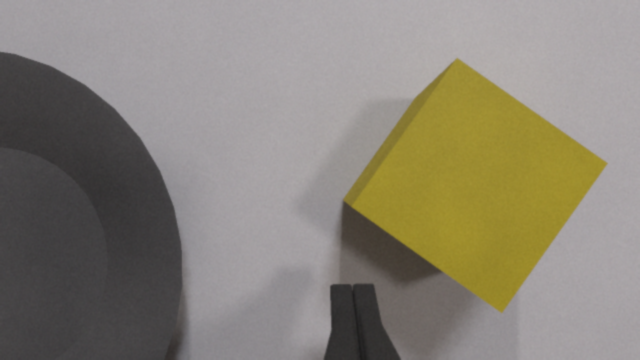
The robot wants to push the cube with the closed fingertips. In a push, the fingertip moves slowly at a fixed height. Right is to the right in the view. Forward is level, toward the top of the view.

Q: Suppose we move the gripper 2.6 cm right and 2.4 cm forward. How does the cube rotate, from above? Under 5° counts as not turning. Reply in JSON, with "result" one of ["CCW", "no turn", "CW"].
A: {"result": "no turn"}

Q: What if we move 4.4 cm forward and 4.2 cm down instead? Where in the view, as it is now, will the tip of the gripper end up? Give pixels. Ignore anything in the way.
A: (344, 163)

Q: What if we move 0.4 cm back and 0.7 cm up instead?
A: (353, 314)
